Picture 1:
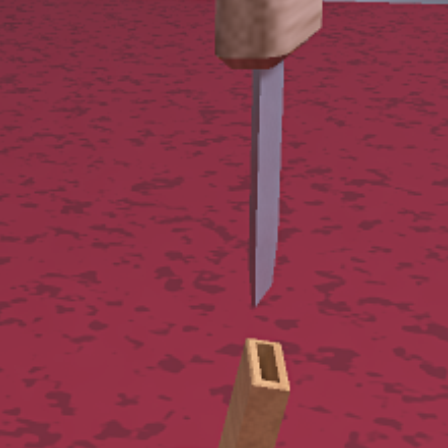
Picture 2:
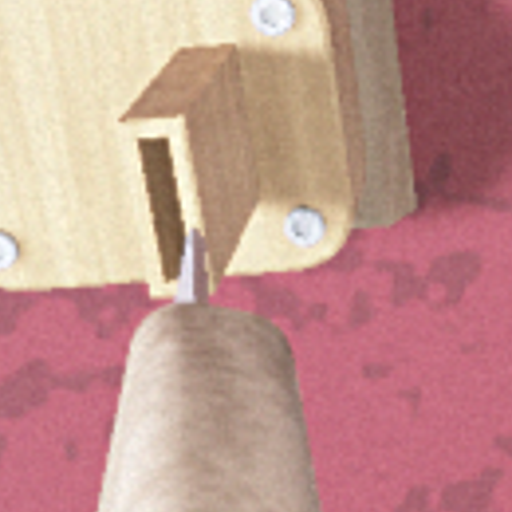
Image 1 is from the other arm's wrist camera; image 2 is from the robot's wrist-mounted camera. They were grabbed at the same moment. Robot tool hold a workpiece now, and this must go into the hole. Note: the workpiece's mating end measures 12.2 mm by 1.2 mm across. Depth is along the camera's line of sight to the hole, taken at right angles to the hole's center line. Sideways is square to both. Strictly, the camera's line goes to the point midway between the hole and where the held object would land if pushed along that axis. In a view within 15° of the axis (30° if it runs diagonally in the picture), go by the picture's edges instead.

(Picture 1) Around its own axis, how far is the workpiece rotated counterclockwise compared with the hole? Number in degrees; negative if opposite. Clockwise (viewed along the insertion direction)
-21
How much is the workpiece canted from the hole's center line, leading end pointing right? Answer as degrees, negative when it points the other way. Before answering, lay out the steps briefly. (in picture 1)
Leading end at [262, 295]
30 mm back along its center line: [267, 115]
If it were straight, that would be at [307, 115]
The difference has a component of 39.2 px left
At about 6.79 px/mm, that's 39.2 / 6.79 = 5.8 mm
Its back end leans asin(5.8 / 30) = 11° that way, so its leading end points right
So: +11
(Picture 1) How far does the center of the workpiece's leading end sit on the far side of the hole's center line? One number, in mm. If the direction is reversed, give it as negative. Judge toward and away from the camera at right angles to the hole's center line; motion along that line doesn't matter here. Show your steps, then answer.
Picture 1: leading end at [262, 295], hole at [267, 361]
Picture 2: leading end at [183, 275], hole at [166, 210]
Let g be the gap along the axis, d the offset away from picture 1's camera, and s the offset to the right in picture 1
s ≈ -3.6 mm
In picture 1 it looks 10.4 mm out along the axis: 0.9 g + 0.43 d = 10.4
In picture 2 it looks 4.0 mm out along the axis: 0.37 g + 0.81 d + 0.46 s = 4.0
Solving: g = 10.5 mm, d = 2.2 mm
So: +2.2
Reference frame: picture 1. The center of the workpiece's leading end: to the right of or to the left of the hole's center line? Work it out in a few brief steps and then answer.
Leading end at [262, 295], hole at [267, 361]
Gap along the axis ≈ 10.6 mm
Pushed straight in, it lands at [247, 351]
Its miss has a component of 21.9 px left
Scale that way ≈ 6.12 px/mm
Offset = 21.9 / 6.12 = 3.6 mm
So: Left
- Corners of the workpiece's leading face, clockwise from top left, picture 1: [268, 284], [271, 285], [255, 306], [251, 306]
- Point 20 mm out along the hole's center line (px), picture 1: [297, 251]
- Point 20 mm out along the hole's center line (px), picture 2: [117, 288]
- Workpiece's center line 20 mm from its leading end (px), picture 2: [185, 358]
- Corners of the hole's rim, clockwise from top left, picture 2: [136, 138], [168, 135], [195, 280], [163, 282]
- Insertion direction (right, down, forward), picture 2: [-0.02, -0.43, 0.90]
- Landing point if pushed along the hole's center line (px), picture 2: [205, 236]
